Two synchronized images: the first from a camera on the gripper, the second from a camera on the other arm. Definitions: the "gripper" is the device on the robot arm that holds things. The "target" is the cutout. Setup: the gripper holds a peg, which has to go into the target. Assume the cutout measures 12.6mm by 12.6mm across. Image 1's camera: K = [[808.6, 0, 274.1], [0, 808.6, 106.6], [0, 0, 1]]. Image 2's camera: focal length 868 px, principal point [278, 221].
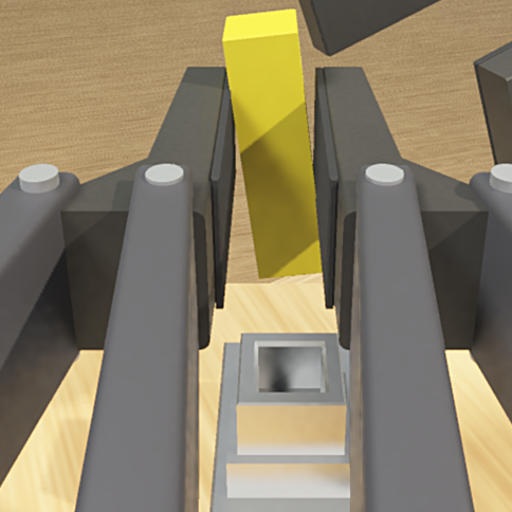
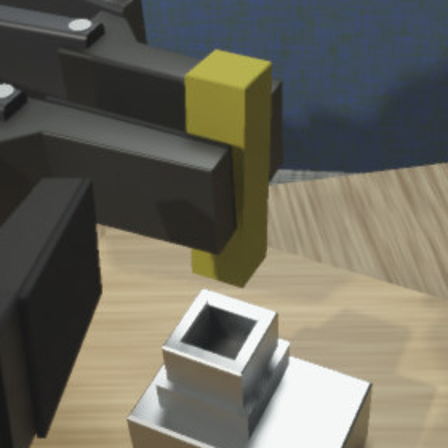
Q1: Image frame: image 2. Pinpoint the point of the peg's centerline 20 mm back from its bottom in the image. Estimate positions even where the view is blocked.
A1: [229, 186]

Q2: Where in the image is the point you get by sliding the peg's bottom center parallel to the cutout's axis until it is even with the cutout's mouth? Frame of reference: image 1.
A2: [290, 353]

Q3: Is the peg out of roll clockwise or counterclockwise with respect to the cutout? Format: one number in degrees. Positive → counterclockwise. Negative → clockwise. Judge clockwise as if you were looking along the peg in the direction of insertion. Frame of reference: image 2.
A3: 0

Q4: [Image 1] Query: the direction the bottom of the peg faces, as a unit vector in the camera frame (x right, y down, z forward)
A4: [0.12, 0.91, 0.40]

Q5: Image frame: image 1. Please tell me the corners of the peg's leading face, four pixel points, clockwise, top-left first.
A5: [260, 243], [321, 237], [324, 273], [259, 280]

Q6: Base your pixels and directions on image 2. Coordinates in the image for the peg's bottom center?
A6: [229, 265]

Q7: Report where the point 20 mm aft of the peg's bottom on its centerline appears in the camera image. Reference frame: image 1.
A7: [278, 162]

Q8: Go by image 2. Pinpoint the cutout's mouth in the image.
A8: [220, 329]

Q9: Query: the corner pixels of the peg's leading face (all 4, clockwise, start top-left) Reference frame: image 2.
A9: [217, 242], [266, 257], [242, 289], [191, 273]

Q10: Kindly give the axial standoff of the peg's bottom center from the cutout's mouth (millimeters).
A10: 22.1

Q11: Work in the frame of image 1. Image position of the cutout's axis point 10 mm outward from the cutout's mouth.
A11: [290, 323]

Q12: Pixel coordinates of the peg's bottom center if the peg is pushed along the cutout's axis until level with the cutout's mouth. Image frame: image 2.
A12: [234, 333]

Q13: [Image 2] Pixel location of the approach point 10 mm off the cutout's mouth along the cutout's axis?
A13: [218, 299]

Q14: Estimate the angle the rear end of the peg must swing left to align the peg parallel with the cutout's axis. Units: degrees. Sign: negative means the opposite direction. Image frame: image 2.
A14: 3

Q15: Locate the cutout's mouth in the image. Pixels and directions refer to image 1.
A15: [290, 365]

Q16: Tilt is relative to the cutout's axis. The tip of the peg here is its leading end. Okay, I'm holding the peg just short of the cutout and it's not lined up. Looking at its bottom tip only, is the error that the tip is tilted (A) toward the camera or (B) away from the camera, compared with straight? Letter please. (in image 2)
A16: A

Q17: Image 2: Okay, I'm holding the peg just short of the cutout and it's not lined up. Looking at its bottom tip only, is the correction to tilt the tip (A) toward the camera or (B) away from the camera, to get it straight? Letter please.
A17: B

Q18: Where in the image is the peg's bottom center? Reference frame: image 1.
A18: [291, 258]

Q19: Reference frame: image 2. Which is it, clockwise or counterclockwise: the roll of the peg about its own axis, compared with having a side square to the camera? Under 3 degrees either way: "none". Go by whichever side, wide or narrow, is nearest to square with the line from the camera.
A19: Clockwise

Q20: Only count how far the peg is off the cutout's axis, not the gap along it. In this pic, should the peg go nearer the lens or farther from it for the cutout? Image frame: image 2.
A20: Farther

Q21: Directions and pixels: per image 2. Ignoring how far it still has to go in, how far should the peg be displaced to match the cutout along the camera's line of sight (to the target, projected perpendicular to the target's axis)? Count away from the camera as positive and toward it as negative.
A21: +1.8 mm

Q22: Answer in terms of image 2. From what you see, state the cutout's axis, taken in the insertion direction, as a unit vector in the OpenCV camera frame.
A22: [0.01, 0.74, 0.67]

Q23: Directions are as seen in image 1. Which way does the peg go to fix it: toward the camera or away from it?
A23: Toward the camera, 3.6 mm.

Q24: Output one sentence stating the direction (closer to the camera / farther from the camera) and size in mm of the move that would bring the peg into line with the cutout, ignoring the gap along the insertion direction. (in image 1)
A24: Move it 3.6 mm closer to the camera.
